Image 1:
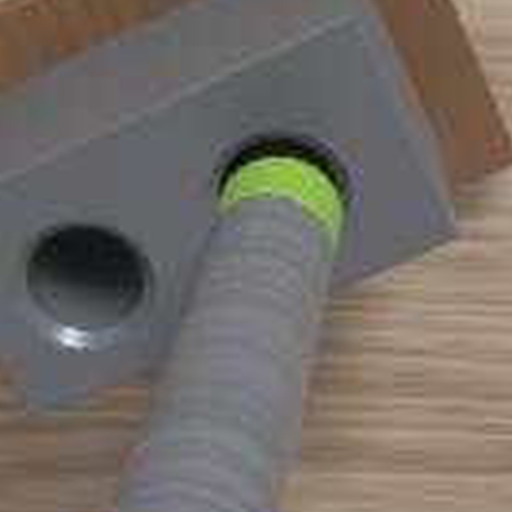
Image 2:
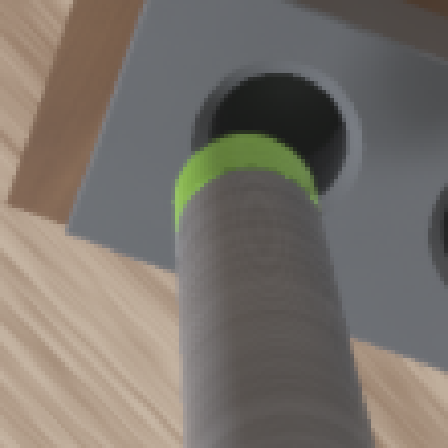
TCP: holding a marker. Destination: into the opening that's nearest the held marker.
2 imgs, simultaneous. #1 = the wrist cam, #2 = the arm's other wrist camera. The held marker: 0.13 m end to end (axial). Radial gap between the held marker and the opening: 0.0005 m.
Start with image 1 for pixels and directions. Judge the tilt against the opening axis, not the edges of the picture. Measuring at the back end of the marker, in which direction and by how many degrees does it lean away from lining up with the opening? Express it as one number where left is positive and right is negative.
+8°
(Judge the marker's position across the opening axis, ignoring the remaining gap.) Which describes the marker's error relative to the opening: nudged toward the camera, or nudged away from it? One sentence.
It's nudged toward the camera.
